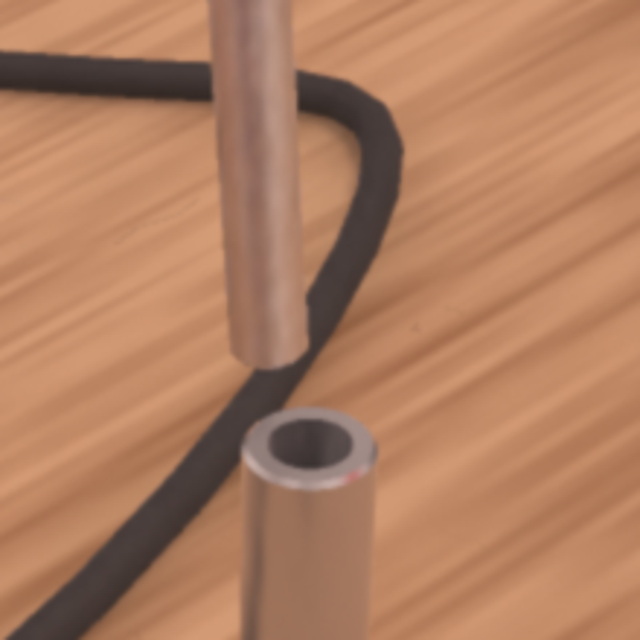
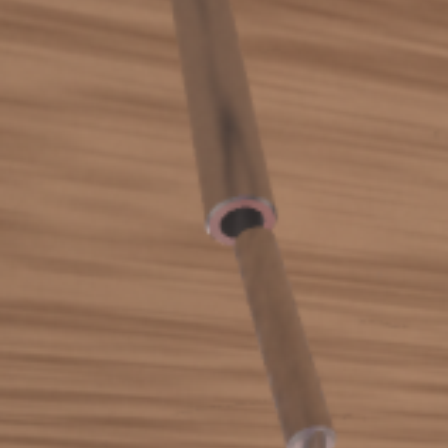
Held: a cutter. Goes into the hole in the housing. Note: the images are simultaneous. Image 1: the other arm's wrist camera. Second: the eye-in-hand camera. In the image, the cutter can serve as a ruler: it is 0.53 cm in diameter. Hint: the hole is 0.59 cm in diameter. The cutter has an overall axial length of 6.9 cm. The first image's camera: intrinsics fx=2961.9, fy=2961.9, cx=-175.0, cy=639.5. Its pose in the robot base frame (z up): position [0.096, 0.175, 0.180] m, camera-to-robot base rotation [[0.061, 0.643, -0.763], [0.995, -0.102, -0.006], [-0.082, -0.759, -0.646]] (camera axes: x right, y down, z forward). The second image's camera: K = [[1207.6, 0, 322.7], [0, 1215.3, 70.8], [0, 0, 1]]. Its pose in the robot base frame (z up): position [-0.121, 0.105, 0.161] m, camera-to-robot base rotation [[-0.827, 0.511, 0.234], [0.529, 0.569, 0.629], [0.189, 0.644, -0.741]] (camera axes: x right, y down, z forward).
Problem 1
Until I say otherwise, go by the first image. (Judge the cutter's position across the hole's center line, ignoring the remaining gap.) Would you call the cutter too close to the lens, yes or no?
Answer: No
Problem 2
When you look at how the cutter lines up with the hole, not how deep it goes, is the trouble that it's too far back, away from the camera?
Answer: Yes
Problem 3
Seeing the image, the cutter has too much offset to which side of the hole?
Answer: The left
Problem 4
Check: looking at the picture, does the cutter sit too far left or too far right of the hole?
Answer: Too far left
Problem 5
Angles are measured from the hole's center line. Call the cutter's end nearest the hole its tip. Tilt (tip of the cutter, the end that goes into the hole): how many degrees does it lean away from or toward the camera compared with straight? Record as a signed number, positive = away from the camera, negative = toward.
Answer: -5°
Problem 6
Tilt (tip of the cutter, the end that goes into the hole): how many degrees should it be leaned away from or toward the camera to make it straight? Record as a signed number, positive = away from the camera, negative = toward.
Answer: 5°
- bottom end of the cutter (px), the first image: (269,353)
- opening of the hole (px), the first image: (310,443)
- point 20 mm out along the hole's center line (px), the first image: (317,195)
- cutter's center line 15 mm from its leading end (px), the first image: (258,154)
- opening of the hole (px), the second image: (242,223)
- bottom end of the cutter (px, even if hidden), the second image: (253,240)
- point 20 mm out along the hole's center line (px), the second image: (265,350)
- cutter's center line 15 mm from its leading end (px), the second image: (279,330)
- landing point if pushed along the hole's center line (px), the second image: (246,203)
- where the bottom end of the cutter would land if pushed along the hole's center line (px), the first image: (267,426)
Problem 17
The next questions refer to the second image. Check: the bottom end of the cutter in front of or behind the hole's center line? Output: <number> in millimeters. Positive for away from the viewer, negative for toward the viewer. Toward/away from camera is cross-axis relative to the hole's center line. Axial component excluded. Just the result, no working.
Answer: -3.4
